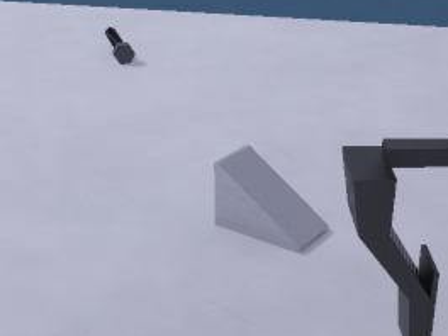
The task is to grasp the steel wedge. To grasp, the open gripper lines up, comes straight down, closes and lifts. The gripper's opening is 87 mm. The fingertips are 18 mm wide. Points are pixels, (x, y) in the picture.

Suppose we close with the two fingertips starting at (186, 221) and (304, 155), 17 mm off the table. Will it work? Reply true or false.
true
